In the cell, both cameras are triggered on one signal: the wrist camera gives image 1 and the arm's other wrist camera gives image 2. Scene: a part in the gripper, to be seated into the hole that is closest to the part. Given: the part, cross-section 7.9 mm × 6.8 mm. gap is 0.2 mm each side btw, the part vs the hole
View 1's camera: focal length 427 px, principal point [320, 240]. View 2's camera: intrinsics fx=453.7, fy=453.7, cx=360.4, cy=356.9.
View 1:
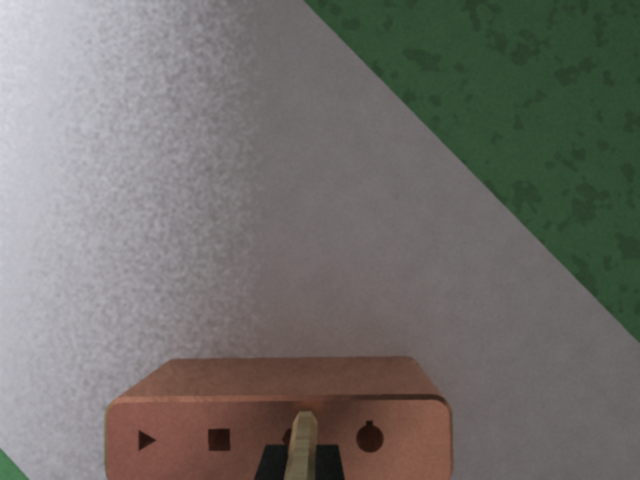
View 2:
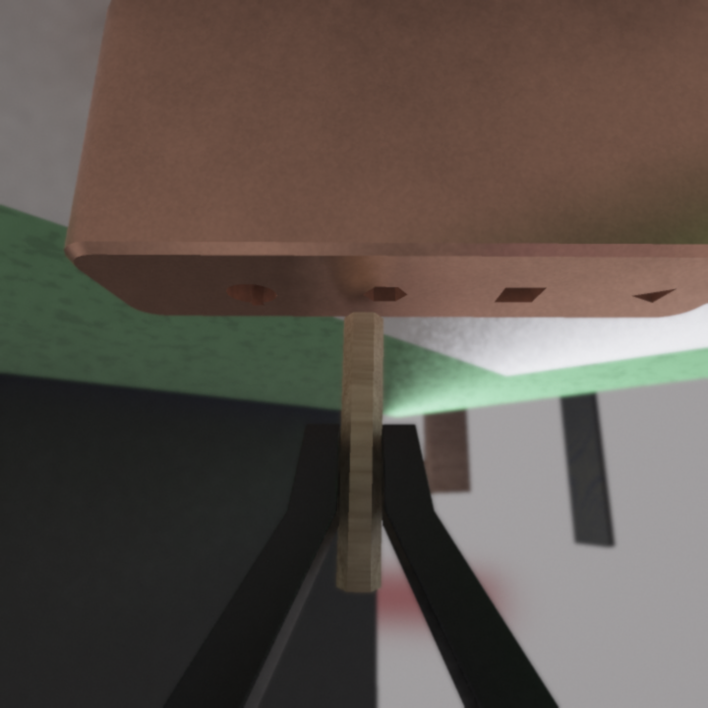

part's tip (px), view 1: [305, 422]
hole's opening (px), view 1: [294, 439]
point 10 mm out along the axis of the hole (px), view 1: [291, 453]
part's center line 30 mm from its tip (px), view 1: [300, 470]
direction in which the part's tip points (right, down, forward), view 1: [0.01, 0.01, 1.00]
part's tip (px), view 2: [363, 317]
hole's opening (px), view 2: [385, 294]
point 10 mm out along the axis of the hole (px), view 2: [385, 345]
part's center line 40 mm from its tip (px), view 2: [359, 529]
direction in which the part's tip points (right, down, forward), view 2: [0.02, -0.97, 0.24]
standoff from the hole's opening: 2.4 mm
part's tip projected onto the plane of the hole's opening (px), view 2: [363, 306]
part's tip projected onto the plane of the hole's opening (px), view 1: [305, 419]

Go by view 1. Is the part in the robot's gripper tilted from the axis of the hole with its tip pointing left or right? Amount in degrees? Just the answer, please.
left, 1°

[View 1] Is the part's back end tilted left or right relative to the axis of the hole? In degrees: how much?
right, 1°

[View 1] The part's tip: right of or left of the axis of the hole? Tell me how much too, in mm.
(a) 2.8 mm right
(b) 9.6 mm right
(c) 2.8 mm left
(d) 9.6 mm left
a

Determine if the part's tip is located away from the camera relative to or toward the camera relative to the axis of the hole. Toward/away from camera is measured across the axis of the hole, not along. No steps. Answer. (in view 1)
toward

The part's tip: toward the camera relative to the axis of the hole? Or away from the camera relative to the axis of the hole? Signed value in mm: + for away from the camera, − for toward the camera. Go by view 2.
+6.5
